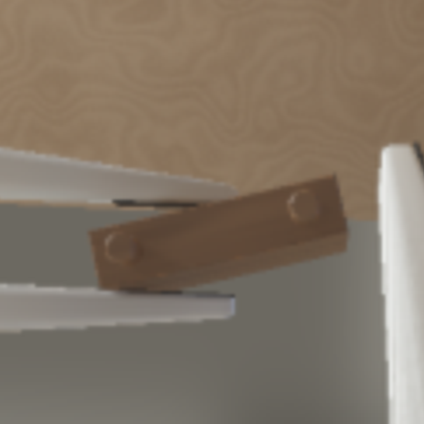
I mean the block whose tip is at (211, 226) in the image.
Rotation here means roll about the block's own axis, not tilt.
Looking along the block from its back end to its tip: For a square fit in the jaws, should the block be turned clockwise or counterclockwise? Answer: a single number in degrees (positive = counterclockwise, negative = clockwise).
15
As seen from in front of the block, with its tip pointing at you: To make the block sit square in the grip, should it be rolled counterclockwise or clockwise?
clockwise
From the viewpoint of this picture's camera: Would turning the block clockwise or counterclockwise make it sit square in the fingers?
clockwise
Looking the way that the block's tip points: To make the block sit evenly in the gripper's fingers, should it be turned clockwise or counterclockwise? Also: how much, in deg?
counterclockwise, 15°
